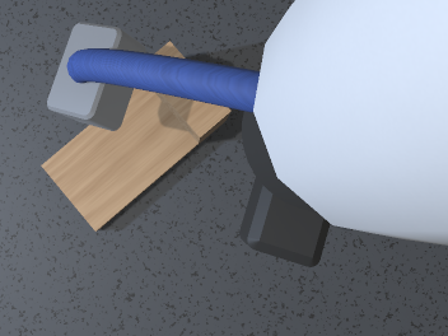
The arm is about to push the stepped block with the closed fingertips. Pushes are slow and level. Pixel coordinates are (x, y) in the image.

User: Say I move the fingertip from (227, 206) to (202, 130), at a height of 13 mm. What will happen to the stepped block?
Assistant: It slides, and turns counterclockwise by about 15° (seen from above).

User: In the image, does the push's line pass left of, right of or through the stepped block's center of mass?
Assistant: Right of it

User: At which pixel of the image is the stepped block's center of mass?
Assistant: (155, 123)

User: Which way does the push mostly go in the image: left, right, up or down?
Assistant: up
